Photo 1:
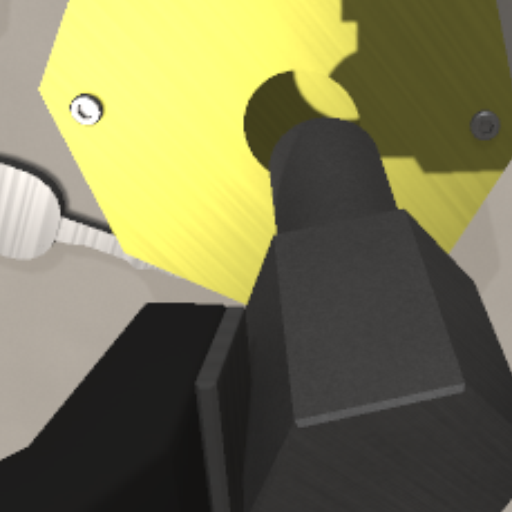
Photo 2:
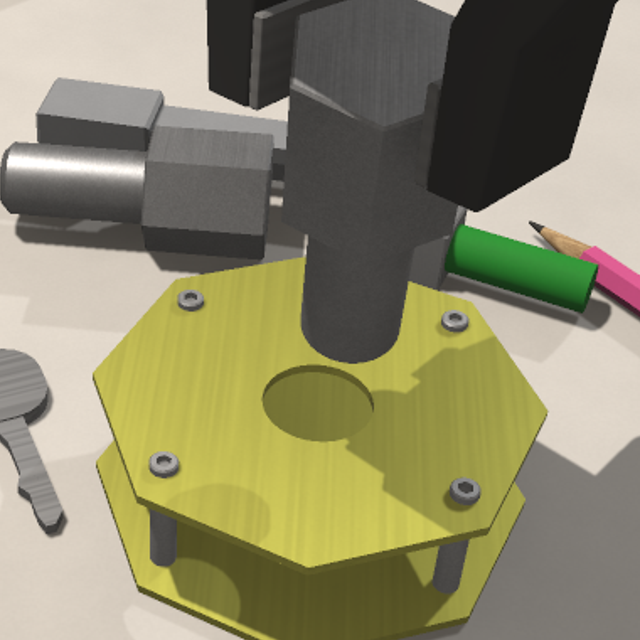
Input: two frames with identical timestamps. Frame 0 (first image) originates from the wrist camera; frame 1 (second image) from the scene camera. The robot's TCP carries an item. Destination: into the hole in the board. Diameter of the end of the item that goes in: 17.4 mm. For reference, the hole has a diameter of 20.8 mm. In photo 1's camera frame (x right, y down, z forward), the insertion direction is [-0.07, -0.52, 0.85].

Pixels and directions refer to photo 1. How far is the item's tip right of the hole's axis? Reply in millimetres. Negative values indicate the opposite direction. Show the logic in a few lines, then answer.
Tip at (324, 161), hole at (302, 128)
Gap along the axis ≈ 19.8 mm
Pushed straight in, it lands at (326, 122)
Its miss has a component of 23.7 px right
Scale that way ≈ 5.63 px/mm
Offset = 23.7 / 5.63 = 4.2 mm
Answer: +4.2

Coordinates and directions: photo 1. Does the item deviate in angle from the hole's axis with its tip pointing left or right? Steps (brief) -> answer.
Tip at (324, 161)
50 mm back along its center line: (375, 390)
If it were straight, that would be at (313, 334)
The difference has a component of 70.0 px right
At about 9.41 px/mm, that's 70.0 / 9.41 = 7.4 mm
Its rear end leans asin(7.4 / 50) = 9° that way, so its tip points left
Answer: Left

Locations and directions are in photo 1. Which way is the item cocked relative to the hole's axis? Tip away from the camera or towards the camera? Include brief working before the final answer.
Tip at (324, 161)
50 mm back along its center line: (375, 390)
If it were straight, that would be at (313, 334)
The difference has a component of 56.0 px away from the camera
At about 7.71 px/mm, that's 56.0 / 7.71 = 7.3 mm
Its rear end leans asin(7.3 / 50) = 8° that way, so its tip points towards the camera
Answer: Towards

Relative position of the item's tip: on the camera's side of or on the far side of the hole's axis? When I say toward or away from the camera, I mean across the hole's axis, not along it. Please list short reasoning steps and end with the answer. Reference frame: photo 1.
Photo 1: tip at (324, 161), hole at (302, 128)
Photo 2: tip at (349, 330), hole at (317, 402)
Let g be the gap along the axis, d the offset away from photo 1's camera, and s the offset to the right in photo 1
s ≈ 4.2 mm
In photo 1 it looks 4.5 mm out along the axis: 0.31 g + 0.95 d - 0.04 s = 4.5
In photo 2 it looks 13.1 mm out along the axis: 0.73 g - 0.49 d - 0.48 s = 13.1
Solving: g = 19.7 mm, d = -1.5 mm
Answer: Camera's side
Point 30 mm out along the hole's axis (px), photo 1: (292, 193)
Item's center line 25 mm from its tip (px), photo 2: (361, 236)
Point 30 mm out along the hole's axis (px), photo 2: (331, 276)
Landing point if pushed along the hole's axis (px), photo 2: (339, 411)
